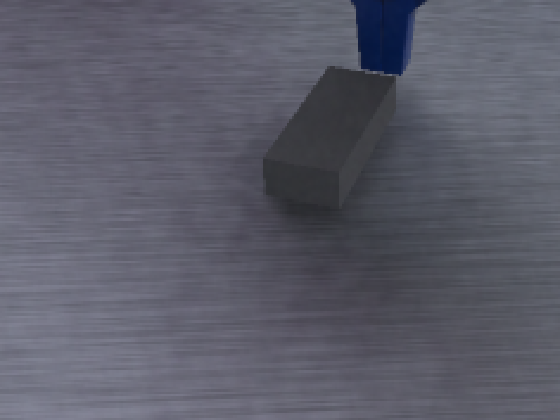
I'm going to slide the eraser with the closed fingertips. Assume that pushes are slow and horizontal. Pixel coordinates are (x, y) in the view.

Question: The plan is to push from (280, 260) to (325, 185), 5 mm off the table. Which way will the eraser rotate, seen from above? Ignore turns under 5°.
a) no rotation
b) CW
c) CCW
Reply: a
